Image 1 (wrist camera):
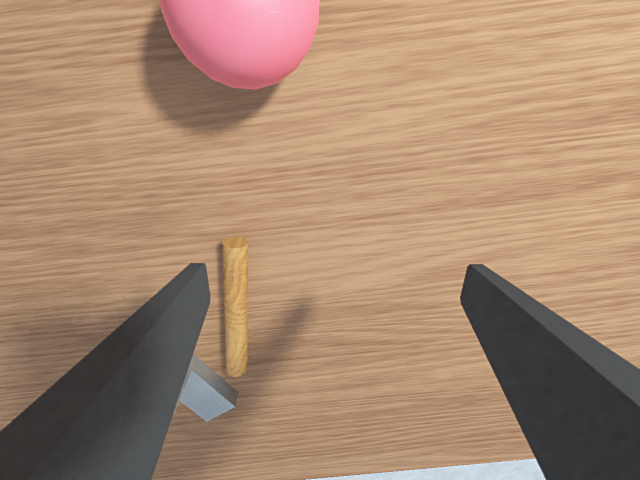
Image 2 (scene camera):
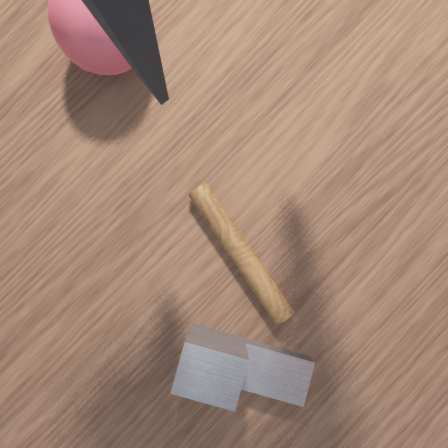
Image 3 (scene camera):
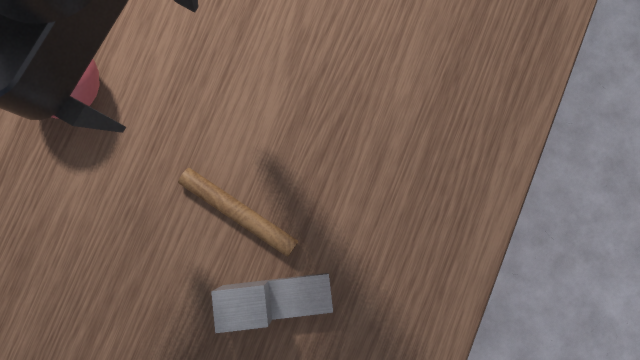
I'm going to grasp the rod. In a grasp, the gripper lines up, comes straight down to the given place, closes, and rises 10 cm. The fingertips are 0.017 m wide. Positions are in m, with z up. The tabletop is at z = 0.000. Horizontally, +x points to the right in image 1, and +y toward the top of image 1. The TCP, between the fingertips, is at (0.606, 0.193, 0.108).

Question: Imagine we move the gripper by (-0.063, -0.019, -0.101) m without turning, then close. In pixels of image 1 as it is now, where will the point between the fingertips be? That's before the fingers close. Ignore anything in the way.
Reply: (228, 221)

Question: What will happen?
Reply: The fingers miss it, and close on air.
